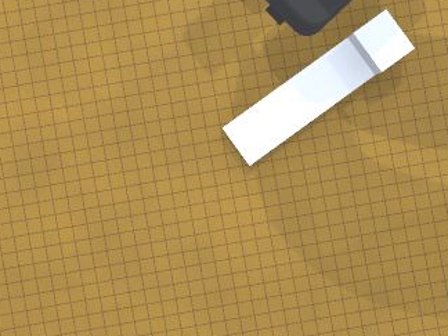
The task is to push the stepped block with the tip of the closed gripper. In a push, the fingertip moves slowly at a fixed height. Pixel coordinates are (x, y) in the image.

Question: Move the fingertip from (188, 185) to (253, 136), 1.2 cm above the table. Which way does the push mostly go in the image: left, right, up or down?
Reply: right

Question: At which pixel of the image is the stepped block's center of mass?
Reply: (330, 78)

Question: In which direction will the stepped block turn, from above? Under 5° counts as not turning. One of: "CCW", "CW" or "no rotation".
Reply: no rotation
